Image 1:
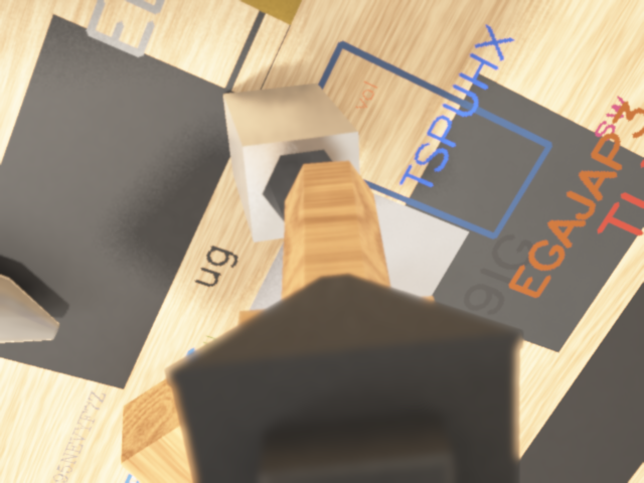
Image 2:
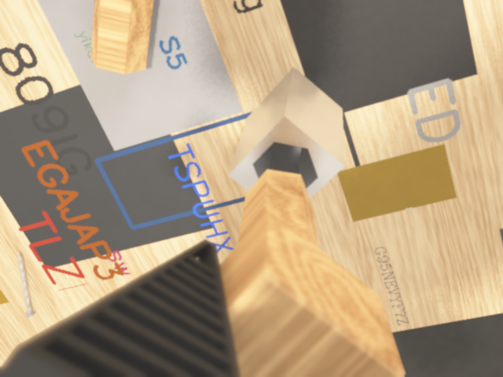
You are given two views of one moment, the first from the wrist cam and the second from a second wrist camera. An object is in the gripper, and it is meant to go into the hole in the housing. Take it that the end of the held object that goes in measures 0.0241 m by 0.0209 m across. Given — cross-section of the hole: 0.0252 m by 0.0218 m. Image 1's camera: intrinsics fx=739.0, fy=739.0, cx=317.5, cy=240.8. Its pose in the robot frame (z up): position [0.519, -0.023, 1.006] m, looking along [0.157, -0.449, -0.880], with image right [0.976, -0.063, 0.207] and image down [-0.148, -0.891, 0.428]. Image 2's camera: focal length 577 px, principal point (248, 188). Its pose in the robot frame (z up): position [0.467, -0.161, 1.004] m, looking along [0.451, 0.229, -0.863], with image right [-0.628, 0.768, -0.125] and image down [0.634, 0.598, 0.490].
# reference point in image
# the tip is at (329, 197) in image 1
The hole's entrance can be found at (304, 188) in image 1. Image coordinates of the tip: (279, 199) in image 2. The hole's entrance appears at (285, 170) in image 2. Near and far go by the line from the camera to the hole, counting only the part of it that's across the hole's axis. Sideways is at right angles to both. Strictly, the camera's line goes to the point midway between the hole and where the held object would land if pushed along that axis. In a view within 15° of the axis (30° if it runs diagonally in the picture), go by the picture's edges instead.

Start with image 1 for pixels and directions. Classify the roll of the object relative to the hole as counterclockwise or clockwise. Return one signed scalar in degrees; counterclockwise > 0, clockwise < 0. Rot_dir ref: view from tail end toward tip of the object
2
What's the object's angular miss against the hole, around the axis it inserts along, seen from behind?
2 degrees counterclockwise
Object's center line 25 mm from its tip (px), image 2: (278, 225)
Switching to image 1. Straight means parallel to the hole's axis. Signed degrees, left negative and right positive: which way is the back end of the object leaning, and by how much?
-12°
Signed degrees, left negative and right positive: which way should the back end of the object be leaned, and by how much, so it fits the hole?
+12°
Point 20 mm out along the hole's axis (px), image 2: (281, 197)
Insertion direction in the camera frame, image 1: [-0.21, -0.43, 0.88]
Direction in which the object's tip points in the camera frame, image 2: [0.05, -0.32, 0.95]
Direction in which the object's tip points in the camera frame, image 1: [-0.02, -0.51, 0.86]
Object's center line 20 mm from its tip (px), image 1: (332, 234)
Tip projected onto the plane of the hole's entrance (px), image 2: (281, 181)
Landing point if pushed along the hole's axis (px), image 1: (319, 179)
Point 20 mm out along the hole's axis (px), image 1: (319, 215)
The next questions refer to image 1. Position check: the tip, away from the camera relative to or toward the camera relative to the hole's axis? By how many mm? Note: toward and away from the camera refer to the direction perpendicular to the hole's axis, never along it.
Toward, 0.1 mm
